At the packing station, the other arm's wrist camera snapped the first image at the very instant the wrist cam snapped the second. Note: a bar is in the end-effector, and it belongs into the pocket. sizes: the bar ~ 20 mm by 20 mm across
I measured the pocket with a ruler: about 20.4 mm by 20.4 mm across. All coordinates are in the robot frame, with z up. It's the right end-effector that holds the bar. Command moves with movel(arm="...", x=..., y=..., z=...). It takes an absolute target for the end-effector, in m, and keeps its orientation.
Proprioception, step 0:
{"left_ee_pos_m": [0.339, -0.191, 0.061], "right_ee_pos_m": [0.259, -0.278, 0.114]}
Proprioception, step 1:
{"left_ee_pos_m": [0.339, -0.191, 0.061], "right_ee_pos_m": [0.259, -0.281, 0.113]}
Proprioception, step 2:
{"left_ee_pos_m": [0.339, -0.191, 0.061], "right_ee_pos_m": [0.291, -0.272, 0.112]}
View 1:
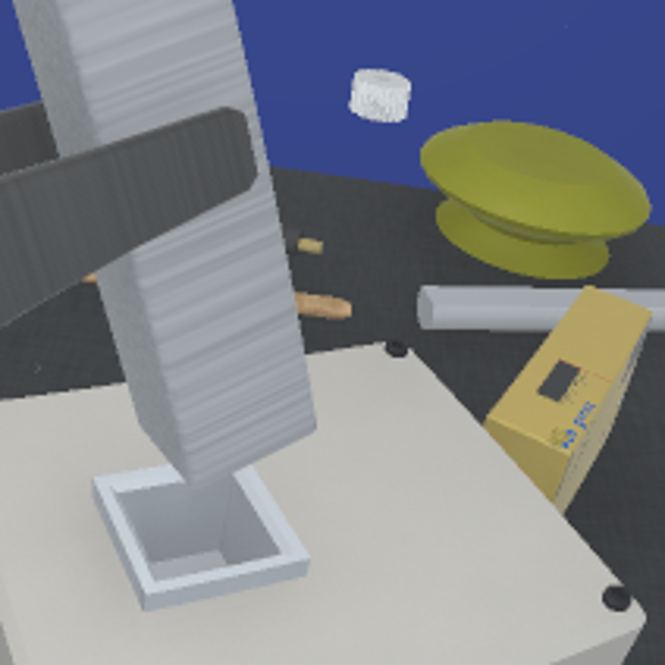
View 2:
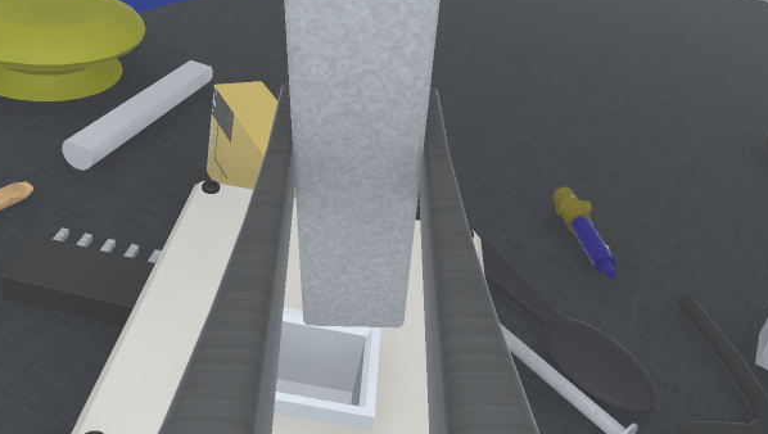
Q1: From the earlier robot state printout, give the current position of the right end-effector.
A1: [0.291, -0.272, 0.112]

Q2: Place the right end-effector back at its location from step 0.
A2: movel(arm="right", x=0.259, y=-0.278, z=0.114)

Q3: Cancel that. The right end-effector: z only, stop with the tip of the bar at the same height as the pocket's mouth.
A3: movel(arm="right", x=0.291, y=-0.272, z=0.090)
